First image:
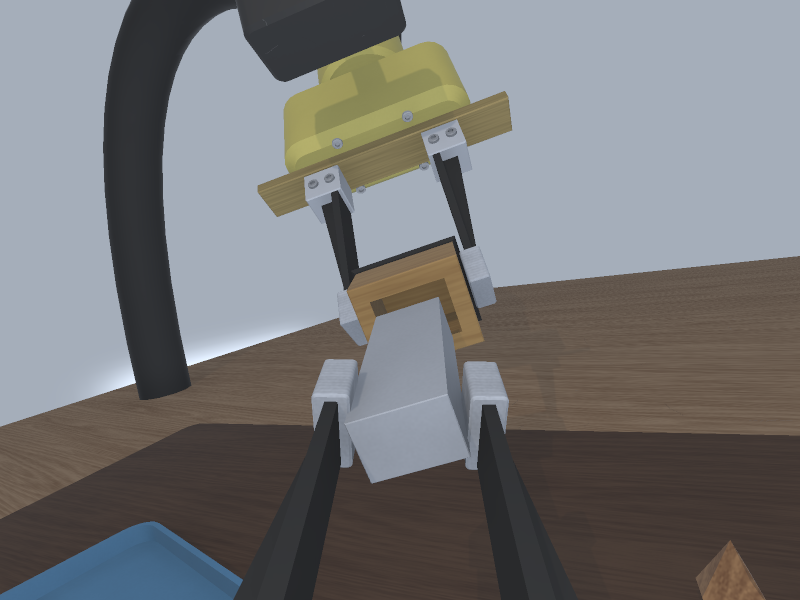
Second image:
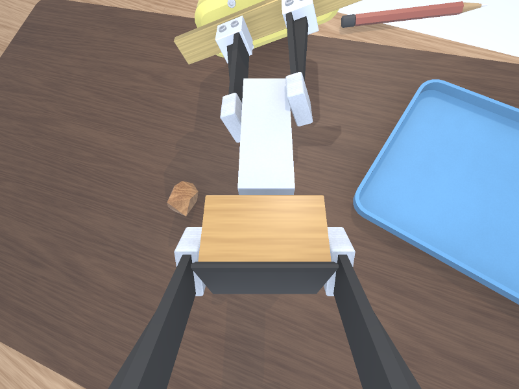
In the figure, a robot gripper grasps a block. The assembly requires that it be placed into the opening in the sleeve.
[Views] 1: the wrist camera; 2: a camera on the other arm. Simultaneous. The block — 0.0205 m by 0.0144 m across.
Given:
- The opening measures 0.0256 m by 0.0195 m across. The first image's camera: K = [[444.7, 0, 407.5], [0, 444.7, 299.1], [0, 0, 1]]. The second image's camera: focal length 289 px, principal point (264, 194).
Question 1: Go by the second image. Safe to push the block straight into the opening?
Yes. It's lined up and straight, so slide it straight in.

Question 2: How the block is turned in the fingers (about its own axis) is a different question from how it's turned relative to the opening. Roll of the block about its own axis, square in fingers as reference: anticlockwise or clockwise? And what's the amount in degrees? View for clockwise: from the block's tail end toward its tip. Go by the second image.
Anticlockwise, 20.3°
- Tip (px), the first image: (414, 327)
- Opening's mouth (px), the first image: (416, 316)
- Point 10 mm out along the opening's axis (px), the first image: (415, 328)
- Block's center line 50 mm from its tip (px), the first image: (409, 416)
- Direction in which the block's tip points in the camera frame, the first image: [0.04, -0.31, 0.95]
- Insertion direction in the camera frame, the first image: [0.04, -0.31, 0.95]
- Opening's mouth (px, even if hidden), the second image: (264, 215)
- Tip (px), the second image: (266, 198)
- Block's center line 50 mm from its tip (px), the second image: (266, 103)
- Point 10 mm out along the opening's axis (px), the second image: (264, 191)
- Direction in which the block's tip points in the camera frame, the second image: [0.00, 0.87, -0.49]
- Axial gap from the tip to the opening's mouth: 7.5 mm
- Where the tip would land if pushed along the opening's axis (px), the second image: (266, 216)
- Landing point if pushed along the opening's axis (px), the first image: (415, 318)
